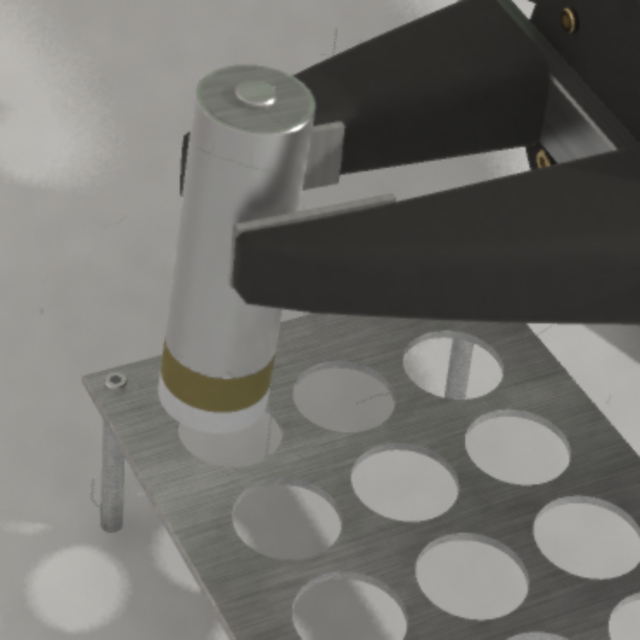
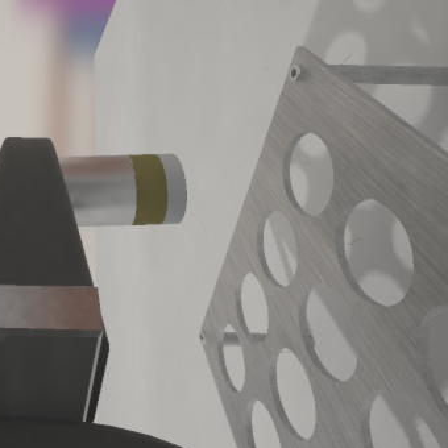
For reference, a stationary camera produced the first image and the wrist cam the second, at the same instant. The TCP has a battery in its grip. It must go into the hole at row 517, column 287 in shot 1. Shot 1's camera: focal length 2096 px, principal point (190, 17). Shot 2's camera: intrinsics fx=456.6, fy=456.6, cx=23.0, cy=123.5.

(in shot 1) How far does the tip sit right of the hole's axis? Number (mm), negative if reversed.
-16.2
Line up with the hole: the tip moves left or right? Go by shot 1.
right
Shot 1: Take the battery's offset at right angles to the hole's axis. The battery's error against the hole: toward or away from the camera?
Away
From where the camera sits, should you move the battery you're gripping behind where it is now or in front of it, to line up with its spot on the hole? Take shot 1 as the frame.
In front
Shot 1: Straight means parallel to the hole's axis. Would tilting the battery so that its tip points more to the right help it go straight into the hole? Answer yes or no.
yes
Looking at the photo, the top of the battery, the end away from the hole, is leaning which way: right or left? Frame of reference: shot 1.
right
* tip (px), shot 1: (212, 395)
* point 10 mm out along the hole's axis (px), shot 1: (290, 481)
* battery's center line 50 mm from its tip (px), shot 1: (242, 188)
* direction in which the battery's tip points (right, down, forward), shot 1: [-0.10, 0.83, 0.54]
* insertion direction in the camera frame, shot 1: [-0.04, 0.84, 0.54]
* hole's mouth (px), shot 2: (275, 247)
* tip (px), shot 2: (174, 188)
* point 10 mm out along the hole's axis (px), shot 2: (240, 246)
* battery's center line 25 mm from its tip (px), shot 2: (92, 190)
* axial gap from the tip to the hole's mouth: 27.6 mm
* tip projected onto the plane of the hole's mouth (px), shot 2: (266, 190)
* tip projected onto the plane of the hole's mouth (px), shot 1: (206, 498)
